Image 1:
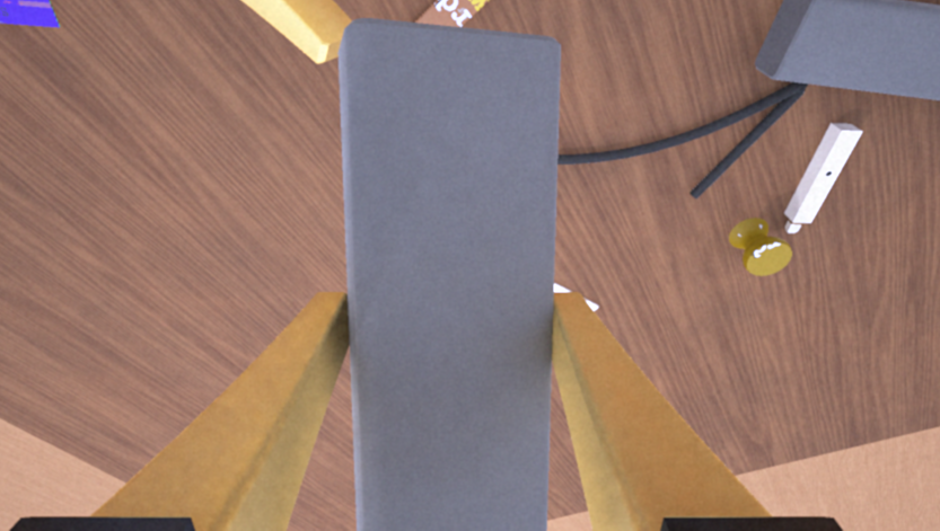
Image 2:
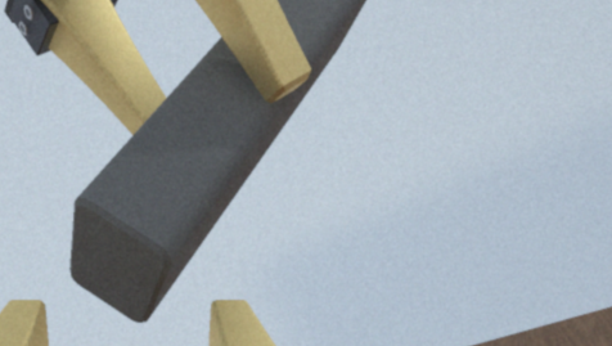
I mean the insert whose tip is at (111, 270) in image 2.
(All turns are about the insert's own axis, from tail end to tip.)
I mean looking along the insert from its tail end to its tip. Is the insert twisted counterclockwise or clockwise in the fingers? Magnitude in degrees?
clockwise, 18°
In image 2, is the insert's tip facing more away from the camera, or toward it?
toward
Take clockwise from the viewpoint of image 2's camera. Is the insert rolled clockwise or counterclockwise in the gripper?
counterclockwise
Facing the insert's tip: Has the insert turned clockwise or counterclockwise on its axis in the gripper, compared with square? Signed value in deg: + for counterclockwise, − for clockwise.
18
